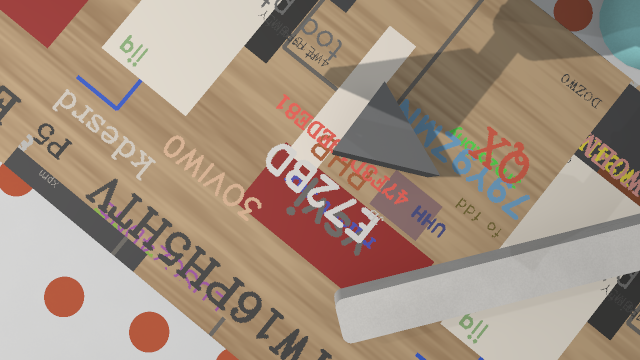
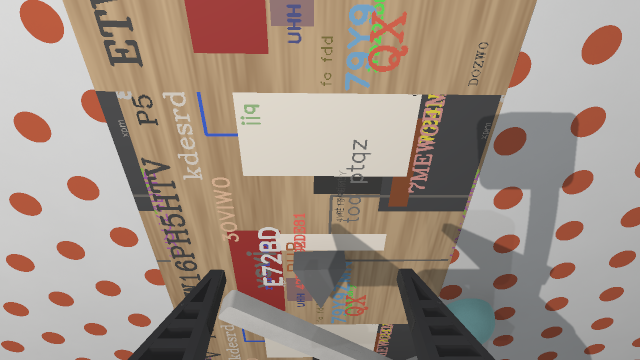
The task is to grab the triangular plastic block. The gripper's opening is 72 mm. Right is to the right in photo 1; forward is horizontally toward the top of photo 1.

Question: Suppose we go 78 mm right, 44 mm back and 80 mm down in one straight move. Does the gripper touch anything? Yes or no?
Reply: No
